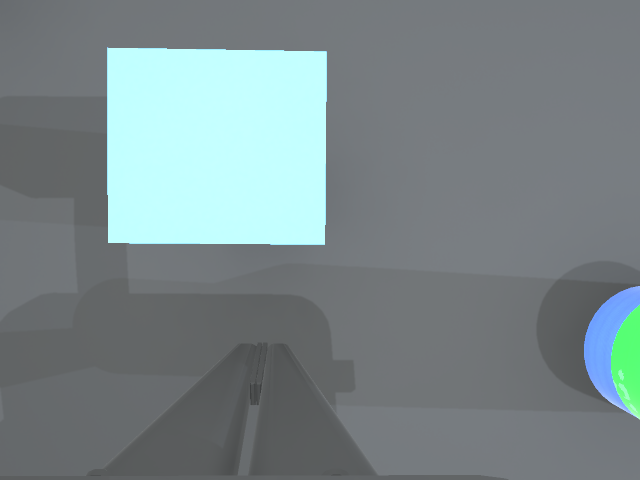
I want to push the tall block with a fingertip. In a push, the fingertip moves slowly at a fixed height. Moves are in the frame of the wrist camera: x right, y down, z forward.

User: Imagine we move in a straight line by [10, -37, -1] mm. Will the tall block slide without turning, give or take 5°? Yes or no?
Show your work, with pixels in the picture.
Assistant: The push goes from [262, 352] to [298, 224].
In the picture, it goes mostly up.
The center of mass is at [253, 179]. Projected to the push's height, it's at [263, 189].
The push's line passes right of the center of mass.
Pushing up, right of the center of mass, turns it counterclockwise.
Answer: No

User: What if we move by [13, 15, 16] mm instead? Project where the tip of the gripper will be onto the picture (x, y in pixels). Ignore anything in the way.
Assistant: [310, 388]

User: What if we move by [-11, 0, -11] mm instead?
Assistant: [218, 361]
